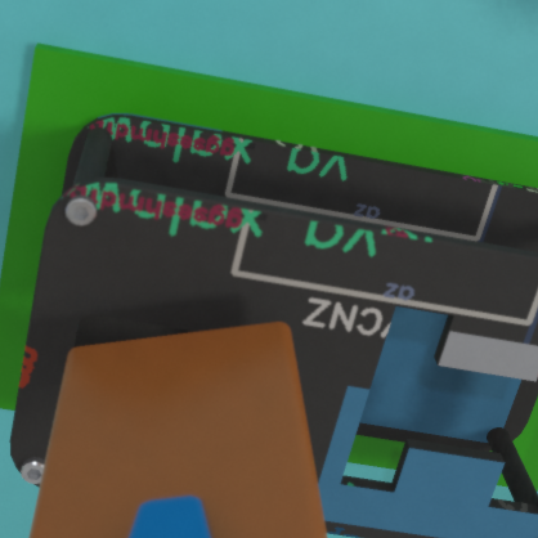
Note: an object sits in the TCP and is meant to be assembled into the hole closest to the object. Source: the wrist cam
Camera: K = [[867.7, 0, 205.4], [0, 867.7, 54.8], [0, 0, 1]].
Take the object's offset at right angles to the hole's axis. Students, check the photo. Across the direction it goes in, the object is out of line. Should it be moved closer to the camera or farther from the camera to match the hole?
Farther
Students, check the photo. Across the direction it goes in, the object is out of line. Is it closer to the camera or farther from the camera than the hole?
Closer
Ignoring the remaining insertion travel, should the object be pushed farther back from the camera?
Yes.
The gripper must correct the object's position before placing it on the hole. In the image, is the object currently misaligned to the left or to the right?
To the right
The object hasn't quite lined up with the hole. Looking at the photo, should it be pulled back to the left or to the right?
It should be pulled back to the left.
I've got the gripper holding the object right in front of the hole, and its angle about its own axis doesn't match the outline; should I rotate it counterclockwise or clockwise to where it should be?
Rotate it 19° clockwise.
